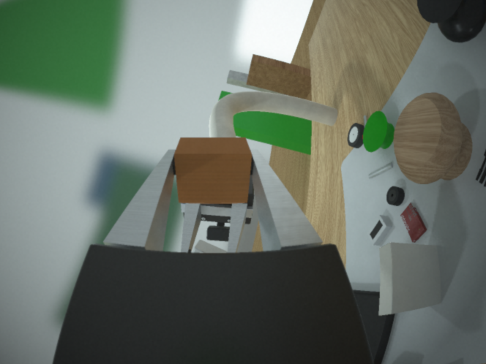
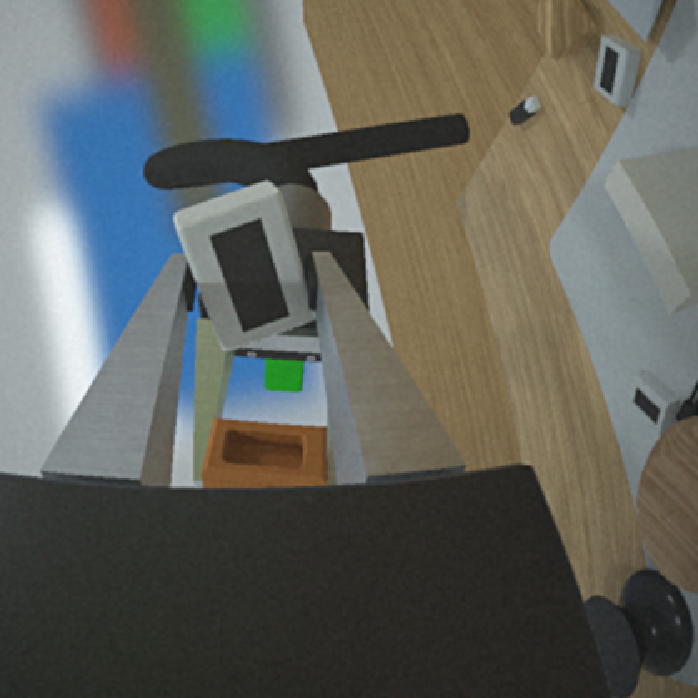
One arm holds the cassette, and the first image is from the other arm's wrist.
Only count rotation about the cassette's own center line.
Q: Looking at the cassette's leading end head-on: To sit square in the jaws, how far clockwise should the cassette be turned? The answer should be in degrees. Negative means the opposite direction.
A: -12
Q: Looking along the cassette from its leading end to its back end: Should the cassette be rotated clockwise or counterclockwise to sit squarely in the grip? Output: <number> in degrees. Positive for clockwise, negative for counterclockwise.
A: -12
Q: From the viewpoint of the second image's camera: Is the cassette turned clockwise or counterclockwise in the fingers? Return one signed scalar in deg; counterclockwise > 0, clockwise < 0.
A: +12
